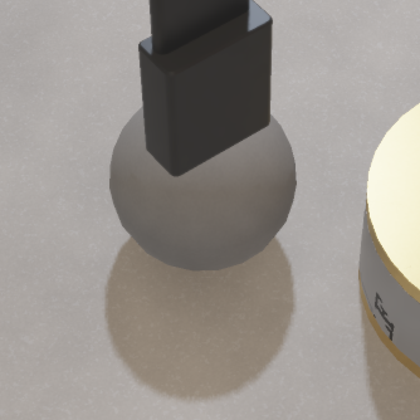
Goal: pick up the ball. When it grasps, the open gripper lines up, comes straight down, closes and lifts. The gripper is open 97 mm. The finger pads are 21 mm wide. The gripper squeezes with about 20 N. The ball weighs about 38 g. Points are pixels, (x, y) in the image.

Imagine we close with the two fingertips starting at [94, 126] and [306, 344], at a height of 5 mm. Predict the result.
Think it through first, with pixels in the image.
Way in: clear.
The fingers overlap it by 45 mm from their tips.
Width at the pads: 49 mm
Once gripped, the pads press on it head-on.
Weight: about 38 g
Center of mass: [203, 178], 3 mm horizontally from the middle of where it's gripped
The pads can hold that.
Answer: It's held firmly, and lifts cleanly.
